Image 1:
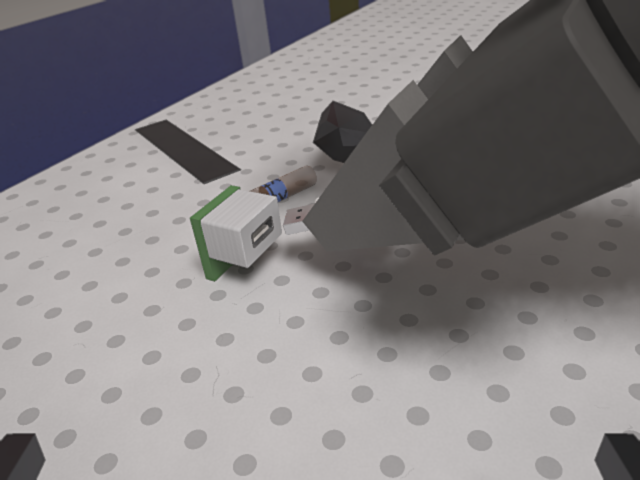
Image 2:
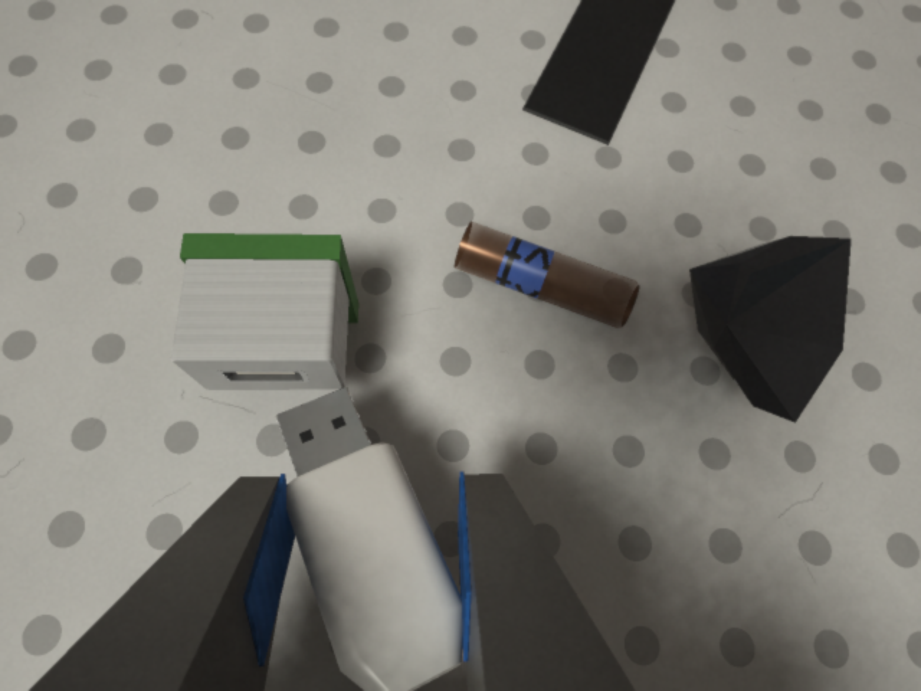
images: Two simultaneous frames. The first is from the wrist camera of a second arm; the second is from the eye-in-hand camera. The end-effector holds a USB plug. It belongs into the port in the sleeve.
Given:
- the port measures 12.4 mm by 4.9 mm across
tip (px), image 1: [286, 222]
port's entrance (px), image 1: [262, 231]
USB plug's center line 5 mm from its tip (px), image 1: [299, 219]
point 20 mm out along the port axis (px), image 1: [309, 242]
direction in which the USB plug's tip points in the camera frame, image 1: [-0.96, 0.20, 0.21]
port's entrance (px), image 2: [264, 376]
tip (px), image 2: [314, 405]
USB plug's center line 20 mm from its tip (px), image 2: [356, 515]
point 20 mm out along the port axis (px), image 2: [252, 499]
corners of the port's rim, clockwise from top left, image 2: [221, 371], [298, 371], [304, 380], [230, 380]
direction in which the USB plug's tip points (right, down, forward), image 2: [-0.43, -0.77, 0.47]
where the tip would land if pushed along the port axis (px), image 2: [315, 375]
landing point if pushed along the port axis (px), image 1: [274, 219]
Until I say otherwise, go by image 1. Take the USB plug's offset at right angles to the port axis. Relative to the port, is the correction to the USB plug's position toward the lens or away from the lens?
Toward the lens
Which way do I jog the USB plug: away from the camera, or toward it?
toward
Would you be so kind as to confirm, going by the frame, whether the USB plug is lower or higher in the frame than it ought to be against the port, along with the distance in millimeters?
Higher, 5.4 mm
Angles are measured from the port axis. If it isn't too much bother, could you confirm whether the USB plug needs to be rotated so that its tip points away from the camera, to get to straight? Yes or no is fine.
Yes
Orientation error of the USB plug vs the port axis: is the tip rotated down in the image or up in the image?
down
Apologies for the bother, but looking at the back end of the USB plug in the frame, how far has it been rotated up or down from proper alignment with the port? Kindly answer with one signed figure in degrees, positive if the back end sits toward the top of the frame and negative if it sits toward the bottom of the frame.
+24°
